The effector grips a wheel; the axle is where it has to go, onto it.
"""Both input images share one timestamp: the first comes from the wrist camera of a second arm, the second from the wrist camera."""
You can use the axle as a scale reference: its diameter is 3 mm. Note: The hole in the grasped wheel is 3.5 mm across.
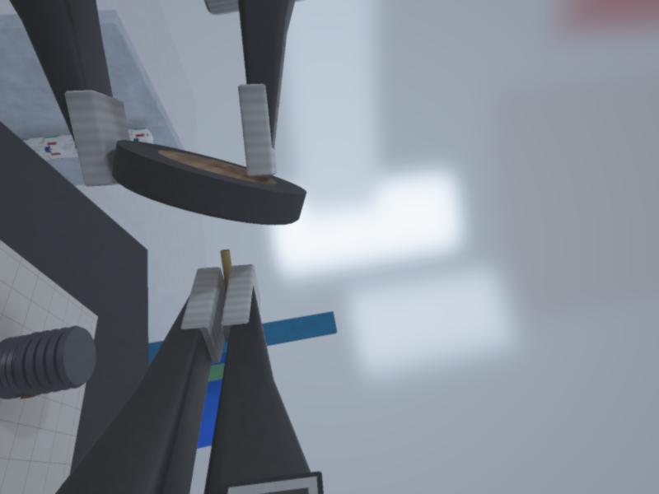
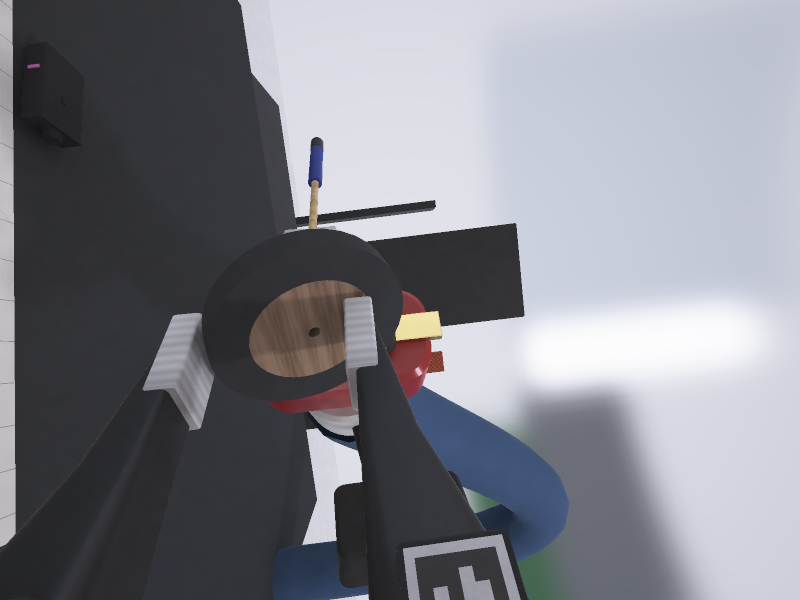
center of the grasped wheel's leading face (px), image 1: (214, 196)
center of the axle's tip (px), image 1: (224, 250)
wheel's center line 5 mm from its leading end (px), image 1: (217, 181)
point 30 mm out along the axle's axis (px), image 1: (212, 155)
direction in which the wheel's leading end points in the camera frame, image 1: [-0.28, 0.93, 0.23]
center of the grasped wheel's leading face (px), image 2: (304, 310)
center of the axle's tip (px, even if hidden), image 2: (310, 273)
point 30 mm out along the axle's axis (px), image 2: (306, 341)
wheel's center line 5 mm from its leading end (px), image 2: (309, 321)
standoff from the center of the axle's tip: 17.6 mm
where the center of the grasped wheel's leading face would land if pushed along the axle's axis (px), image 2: (306, 273)
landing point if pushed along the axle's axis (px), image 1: (221, 250)
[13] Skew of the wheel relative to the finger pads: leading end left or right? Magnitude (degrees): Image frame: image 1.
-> left, 20°
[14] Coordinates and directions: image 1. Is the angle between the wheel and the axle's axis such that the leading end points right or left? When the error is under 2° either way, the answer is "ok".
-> left
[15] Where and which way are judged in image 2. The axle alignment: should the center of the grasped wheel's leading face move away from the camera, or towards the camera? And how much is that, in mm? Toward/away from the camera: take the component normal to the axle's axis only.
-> towards, 0.2 mm
